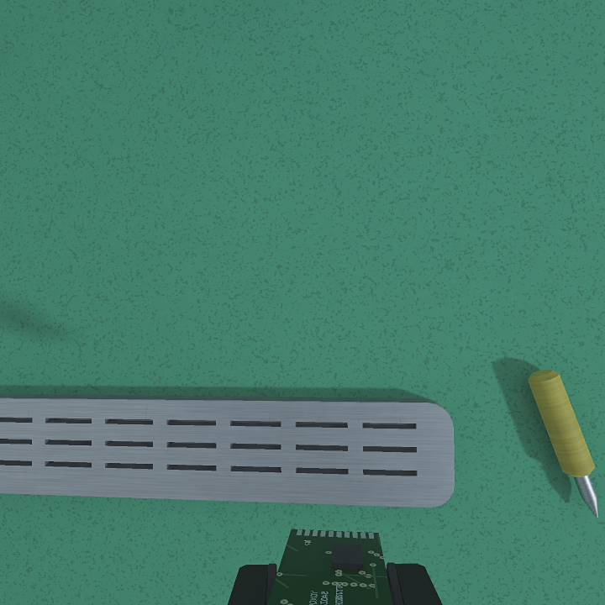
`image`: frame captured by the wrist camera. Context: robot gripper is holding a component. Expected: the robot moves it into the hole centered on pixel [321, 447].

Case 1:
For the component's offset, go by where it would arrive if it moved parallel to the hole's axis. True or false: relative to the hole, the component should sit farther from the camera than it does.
True
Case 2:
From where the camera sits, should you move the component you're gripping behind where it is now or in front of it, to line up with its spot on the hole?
Behind
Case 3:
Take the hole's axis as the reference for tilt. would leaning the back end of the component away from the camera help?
yes
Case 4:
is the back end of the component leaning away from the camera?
no
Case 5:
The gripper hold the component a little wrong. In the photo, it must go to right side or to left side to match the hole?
Left side
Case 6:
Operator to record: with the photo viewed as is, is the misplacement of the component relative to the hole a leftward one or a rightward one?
Rightward
